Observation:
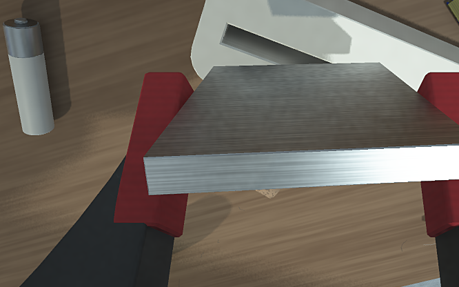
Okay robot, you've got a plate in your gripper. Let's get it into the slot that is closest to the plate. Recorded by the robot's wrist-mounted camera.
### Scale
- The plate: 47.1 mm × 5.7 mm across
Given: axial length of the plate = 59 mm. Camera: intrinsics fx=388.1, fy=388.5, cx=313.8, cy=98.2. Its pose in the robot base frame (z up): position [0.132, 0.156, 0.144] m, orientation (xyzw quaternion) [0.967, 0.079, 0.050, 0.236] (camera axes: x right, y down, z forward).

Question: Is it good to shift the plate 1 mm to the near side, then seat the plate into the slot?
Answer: Not yet. That move goes the wrong way. Tilt the plate's back end 2 degrees left and 11 degrees to the far side, pivoting on its leading end. Turn it 23 degrees clockwise, as seen from its back end. Move the plate 1 mm to the far side. Then slide it straight in.
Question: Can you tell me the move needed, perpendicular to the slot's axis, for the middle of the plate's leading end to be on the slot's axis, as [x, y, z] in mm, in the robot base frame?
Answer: [0.4, -1.1, 0.0]
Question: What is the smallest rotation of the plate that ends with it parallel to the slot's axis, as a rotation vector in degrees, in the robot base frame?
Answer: [11, 0, 0]
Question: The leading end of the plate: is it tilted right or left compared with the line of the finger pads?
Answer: Left
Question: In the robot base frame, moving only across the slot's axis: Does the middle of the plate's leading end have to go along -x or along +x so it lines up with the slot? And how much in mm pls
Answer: 0 mm
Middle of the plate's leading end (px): [298, 73]
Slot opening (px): [297, 61]
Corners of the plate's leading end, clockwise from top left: [213, 66], [379, 62], [378, 81], [215, 86]
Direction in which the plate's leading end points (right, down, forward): [-0.09, -0.29, 0.95]
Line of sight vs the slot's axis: 22 degrees
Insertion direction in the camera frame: [-0.06, -0.47, 0.88]
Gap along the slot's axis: 13 mm
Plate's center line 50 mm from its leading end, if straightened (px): [304, 192]
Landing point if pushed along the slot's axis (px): [297, 57]
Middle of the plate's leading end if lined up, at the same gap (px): [298, 77]
